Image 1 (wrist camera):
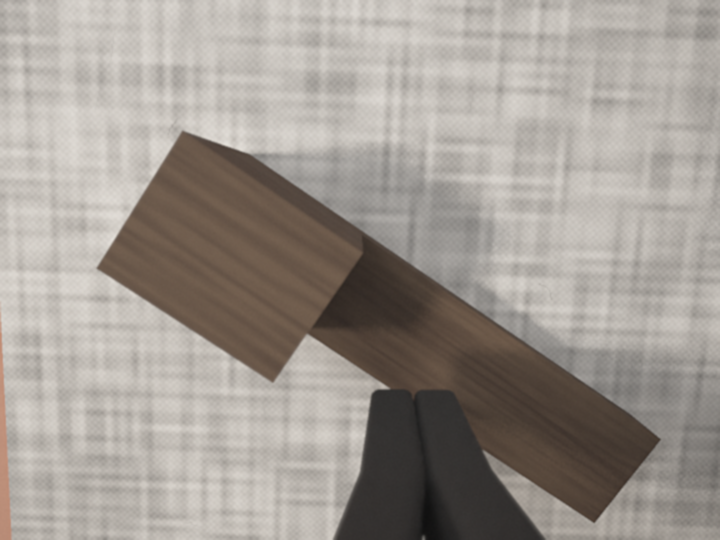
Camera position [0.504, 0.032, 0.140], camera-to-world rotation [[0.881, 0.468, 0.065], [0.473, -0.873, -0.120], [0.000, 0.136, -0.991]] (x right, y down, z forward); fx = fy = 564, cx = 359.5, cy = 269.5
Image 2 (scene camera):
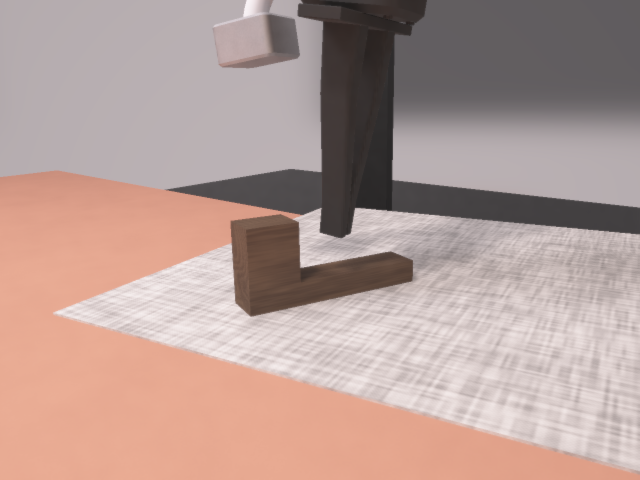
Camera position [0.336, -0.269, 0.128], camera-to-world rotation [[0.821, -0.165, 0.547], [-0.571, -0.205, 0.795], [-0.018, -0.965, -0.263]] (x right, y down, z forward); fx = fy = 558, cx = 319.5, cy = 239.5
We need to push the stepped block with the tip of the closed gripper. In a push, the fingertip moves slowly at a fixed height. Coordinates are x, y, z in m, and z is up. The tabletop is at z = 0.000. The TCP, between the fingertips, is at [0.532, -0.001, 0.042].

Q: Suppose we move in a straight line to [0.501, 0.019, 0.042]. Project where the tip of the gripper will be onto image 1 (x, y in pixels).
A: [312, 251]

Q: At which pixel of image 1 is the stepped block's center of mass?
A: [360, 305]

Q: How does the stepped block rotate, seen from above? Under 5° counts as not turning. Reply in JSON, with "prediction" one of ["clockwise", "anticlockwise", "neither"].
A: {"prediction": "neither"}

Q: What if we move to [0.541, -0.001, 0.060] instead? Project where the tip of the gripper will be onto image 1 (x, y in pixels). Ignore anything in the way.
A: [473, 503]

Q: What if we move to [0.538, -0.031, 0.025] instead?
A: [359, 521]
